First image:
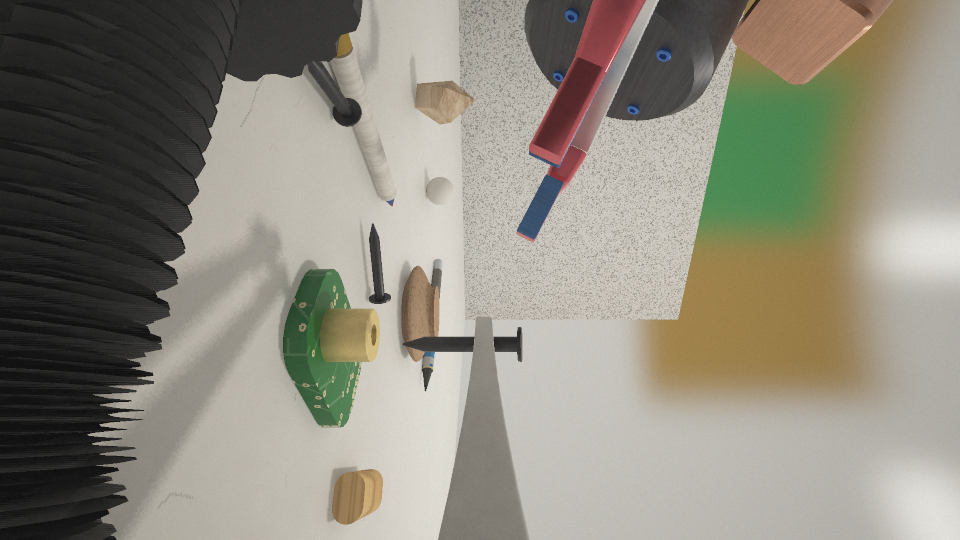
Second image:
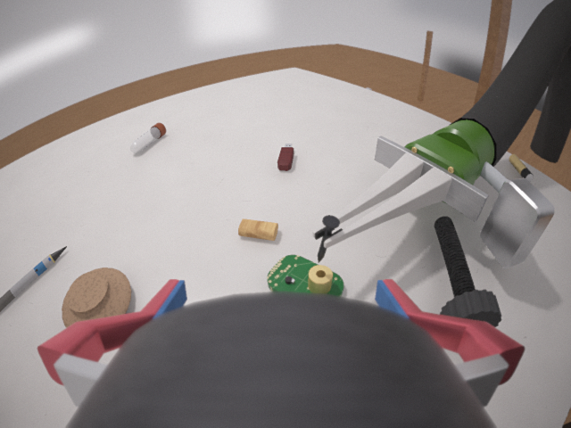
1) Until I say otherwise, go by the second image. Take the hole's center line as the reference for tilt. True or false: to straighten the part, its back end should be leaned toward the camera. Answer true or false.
true
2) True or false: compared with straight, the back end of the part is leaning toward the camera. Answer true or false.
false
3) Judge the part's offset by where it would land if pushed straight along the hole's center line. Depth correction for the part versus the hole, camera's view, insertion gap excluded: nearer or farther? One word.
nearer
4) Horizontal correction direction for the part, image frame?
right
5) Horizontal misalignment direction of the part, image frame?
left
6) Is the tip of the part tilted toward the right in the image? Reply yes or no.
no
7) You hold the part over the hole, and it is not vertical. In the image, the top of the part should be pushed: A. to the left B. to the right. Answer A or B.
A
